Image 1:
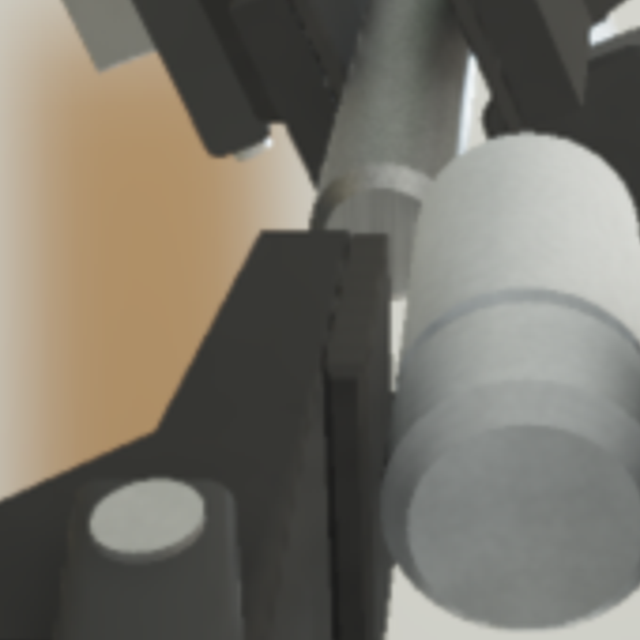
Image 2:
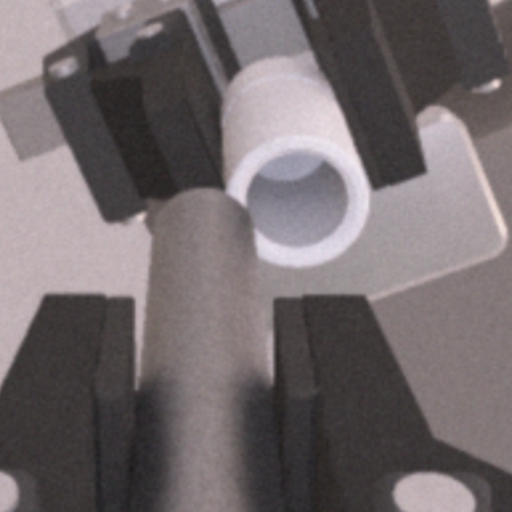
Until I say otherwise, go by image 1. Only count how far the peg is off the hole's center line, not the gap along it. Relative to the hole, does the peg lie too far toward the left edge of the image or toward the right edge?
It lies too far toward the left edge.
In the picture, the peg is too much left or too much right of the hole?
Too much left
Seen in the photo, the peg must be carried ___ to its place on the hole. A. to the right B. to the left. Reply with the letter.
A
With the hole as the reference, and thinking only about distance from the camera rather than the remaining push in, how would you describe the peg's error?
Further from the camera than the target
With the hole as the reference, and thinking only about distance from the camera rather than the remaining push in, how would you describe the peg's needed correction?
Closer to the camera
